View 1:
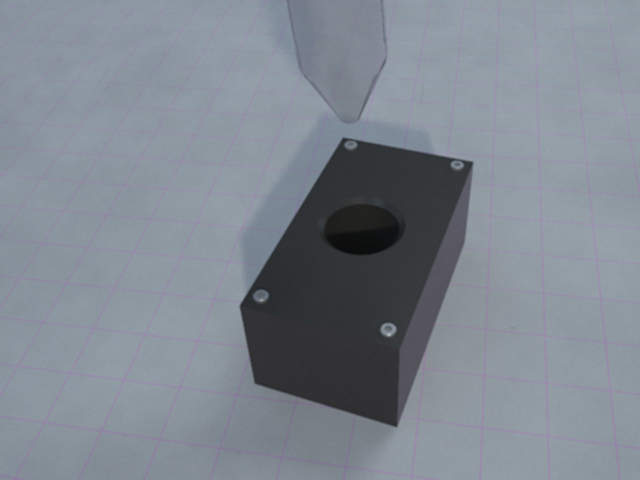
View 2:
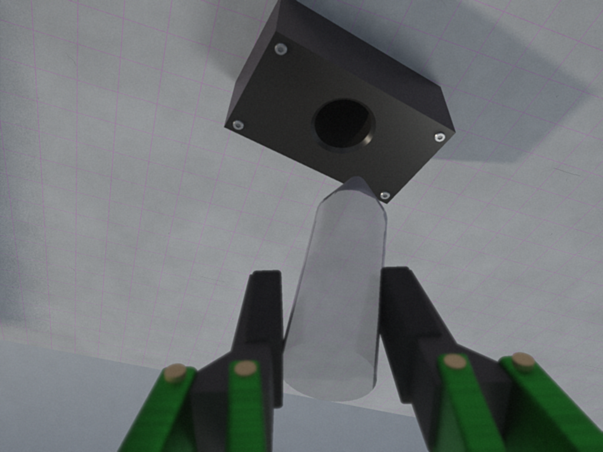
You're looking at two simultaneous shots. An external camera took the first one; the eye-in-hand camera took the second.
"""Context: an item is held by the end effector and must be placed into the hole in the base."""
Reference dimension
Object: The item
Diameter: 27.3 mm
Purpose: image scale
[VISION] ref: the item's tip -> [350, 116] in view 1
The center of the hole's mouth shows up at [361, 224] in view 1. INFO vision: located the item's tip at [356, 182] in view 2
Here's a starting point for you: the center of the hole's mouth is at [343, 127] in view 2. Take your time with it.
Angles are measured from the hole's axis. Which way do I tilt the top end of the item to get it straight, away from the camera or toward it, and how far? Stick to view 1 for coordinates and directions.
Away from the camera, 9 degrees
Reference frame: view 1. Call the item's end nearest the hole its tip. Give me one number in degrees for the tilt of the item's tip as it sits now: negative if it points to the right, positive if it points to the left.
-4°
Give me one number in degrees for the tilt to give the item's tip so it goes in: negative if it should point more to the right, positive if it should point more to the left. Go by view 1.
+4°
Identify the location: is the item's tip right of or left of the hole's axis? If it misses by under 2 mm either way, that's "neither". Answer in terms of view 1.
Left
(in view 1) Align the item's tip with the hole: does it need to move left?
No
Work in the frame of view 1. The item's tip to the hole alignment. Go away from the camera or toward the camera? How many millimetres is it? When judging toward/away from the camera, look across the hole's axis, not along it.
Toward, 4.0 mm
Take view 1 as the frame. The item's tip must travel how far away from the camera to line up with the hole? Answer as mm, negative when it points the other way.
-4.0
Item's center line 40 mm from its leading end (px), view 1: [337, 14]
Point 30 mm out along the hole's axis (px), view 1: [360, 159]
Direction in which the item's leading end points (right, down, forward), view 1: [0.12, 0.60, 0.79]
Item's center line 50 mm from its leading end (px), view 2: [343, 266]
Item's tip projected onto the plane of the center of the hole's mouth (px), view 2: [352, 123]
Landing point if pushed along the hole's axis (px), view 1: [353, 217]
